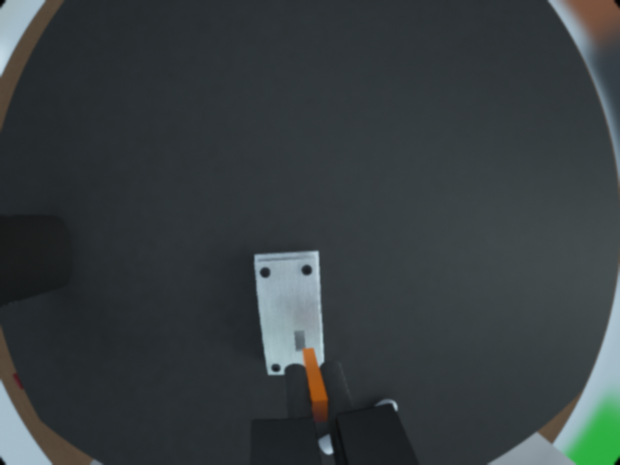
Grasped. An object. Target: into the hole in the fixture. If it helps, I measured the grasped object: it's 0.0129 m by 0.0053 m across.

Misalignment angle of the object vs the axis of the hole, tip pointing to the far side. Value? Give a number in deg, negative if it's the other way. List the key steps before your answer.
If it were straight, the object would be seen about 32° from end-on
It's seen about 37° from end-on
Its back end leans 37 - 32 = 5° to the far side, so its tip points to the near side
So: -5

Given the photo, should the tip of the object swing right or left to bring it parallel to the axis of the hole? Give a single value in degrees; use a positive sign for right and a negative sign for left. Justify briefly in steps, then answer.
Tip at [308, 358]
30 mm back along its center line: [317, 402]
If it were straight, that would be at [313, 398]
The difference has a component of 4.5 px right
At about 2.7 px/mm, that's 4.5 / 2.7 = 1.7 mm
Its back end leans asin(1.7 / 30) = 3° that way, so its tip points left
So: 3

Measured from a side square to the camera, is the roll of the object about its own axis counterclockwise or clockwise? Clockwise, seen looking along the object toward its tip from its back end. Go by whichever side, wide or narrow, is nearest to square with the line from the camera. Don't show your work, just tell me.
clockwise

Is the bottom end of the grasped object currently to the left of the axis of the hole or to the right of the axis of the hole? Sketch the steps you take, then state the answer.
Tip at [308, 358], hole at [299, 341]
Gap along the axis ≈ 18.8 mm
Pushed straight in, it lands at [306, 341]
Its miss has a component of 6.6 px right
Scale that way ≈ 1.82 px/mm
Offset = 6.6 / 1.82 = 3.6 mm
So: right

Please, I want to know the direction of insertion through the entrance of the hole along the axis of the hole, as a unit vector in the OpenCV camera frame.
[-0.06, -0.02, 1.00]
